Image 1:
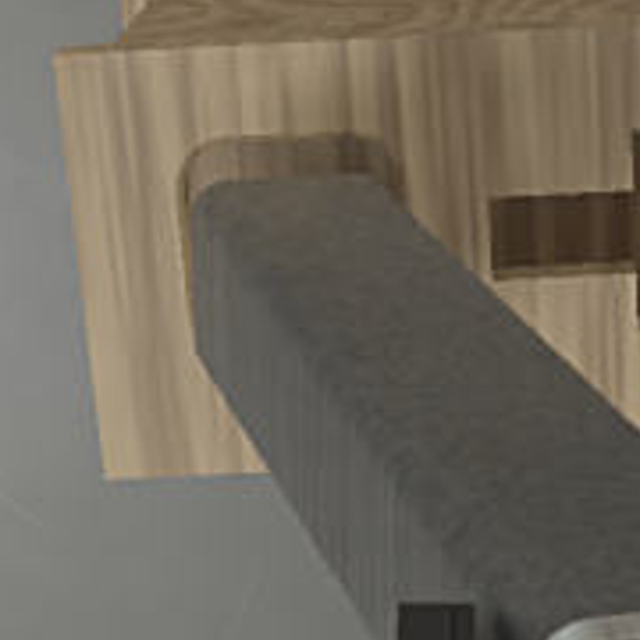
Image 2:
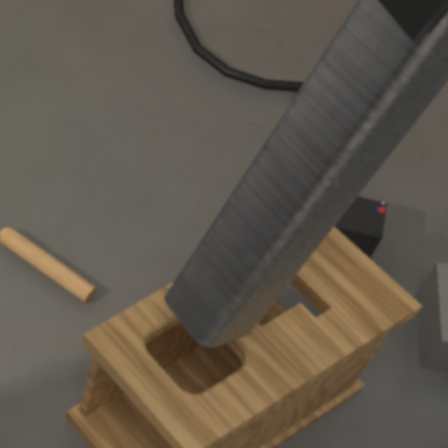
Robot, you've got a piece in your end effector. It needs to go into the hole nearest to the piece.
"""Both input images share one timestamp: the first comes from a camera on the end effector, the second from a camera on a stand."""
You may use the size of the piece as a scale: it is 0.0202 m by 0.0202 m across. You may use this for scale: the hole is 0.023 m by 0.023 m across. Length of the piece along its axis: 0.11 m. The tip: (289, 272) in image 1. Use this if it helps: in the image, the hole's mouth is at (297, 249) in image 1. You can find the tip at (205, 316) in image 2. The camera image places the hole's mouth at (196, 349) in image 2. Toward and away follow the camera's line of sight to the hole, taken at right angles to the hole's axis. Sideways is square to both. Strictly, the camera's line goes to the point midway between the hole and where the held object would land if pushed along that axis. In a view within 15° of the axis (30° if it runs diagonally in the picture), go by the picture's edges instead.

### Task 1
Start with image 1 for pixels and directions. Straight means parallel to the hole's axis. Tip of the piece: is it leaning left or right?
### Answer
Left.

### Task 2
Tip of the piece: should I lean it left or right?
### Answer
Right.

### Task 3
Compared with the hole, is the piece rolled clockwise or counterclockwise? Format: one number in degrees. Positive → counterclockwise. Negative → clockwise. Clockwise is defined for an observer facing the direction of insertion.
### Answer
-4

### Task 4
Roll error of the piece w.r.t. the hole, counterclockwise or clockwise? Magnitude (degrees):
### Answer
4 degrees clockwise

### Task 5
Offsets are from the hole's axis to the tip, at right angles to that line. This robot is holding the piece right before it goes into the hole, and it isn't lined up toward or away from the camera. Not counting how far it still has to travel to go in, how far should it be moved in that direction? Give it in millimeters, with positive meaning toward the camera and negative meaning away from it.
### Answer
-1.4 mm

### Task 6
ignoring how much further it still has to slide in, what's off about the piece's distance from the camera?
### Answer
it's too close

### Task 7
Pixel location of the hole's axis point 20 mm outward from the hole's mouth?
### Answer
(281, 301)

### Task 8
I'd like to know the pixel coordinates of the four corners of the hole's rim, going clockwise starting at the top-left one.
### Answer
(178, 147), (397, 136), (412, 347), (200, 357)

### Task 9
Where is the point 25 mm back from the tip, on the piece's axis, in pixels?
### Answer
(349, 346)

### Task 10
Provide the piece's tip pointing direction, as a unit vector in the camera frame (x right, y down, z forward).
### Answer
[-0.31, -0.38, 0.87]

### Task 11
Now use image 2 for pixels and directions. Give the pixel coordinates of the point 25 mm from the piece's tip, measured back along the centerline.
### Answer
(251, 253)

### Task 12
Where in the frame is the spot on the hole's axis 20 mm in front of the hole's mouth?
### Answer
(212, 309)

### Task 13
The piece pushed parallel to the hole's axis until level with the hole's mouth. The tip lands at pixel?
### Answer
(194, 345)

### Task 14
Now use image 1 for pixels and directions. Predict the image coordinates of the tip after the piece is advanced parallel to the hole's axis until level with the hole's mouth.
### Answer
(300, 236)

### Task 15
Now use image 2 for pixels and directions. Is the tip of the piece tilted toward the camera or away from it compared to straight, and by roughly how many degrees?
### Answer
Toward the camera, 14°

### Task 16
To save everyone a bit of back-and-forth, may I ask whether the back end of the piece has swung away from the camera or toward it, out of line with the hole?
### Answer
Away
